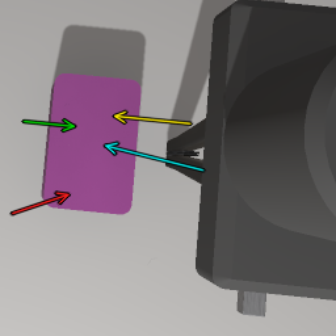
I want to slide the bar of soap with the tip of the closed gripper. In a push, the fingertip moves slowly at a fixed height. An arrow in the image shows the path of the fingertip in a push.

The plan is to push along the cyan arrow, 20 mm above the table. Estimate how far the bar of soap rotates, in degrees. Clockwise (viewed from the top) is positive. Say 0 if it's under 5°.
0
